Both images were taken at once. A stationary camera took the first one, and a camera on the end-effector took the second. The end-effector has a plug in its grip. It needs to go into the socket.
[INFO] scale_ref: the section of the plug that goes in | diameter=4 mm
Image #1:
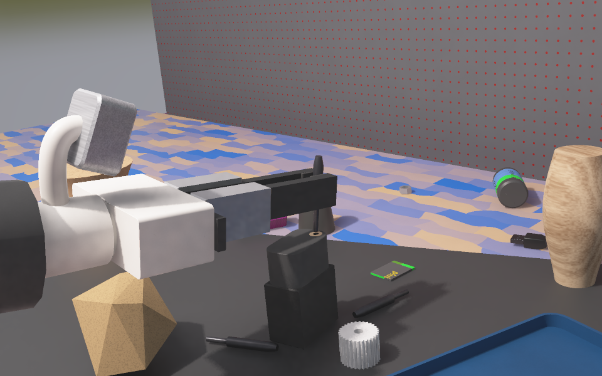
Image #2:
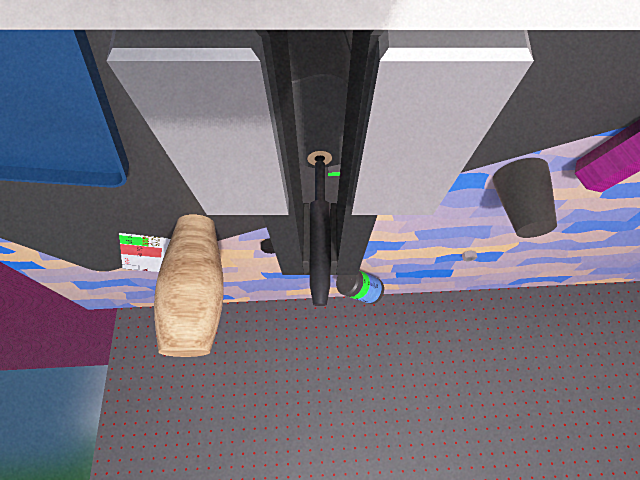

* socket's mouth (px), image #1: [315, 233]
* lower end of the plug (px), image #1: [315, 231]
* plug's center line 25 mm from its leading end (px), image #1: [317, 198]
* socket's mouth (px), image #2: [319, 158]
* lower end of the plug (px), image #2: [319, 162]
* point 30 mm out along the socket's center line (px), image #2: [323, 225]
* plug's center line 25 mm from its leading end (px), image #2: [319, 221]
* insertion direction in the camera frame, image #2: [-0.05, -0.90, 0.43]
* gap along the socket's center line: 1.8 mm
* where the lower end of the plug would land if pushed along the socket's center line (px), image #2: [319, 158]
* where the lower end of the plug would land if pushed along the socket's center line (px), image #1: [315, 233]

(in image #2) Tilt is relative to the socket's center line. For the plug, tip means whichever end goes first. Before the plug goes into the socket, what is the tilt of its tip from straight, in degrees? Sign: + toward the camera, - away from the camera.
+6°

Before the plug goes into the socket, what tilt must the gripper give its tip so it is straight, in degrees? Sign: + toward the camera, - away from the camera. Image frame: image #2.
-6°

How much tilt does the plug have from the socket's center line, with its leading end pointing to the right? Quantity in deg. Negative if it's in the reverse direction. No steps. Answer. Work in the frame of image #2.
3

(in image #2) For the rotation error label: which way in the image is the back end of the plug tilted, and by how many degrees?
Left, 3°

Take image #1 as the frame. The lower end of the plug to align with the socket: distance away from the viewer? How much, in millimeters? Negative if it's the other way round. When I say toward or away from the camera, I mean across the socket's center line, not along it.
0.0
